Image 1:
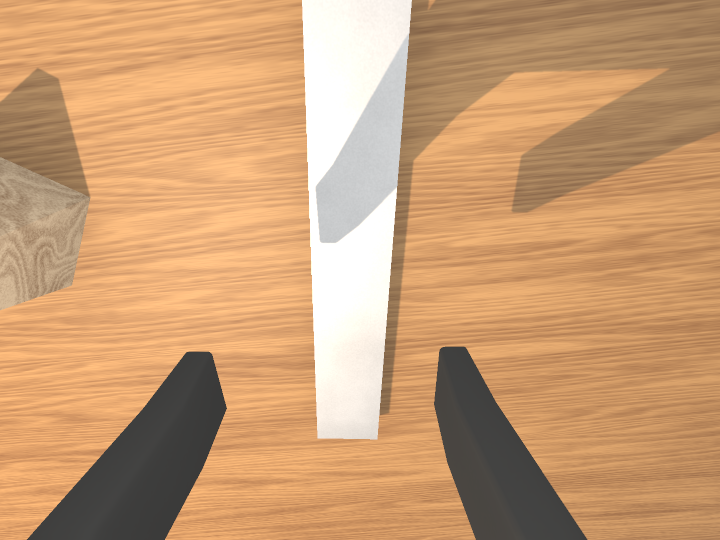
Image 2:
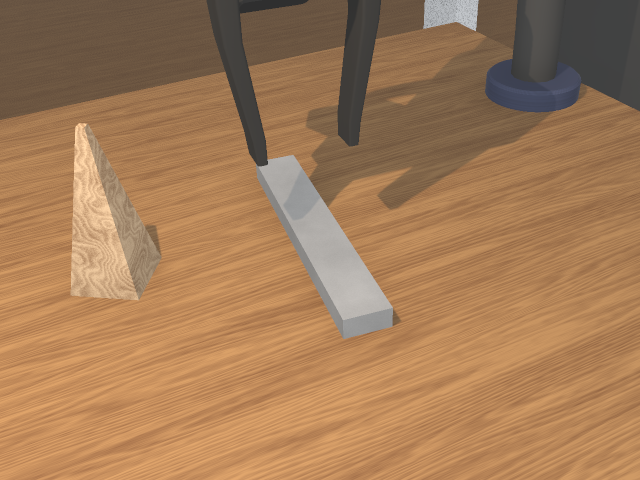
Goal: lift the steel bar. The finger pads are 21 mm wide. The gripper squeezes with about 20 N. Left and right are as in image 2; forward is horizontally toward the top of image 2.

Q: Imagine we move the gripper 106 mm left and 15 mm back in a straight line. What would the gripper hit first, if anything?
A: The pyramid
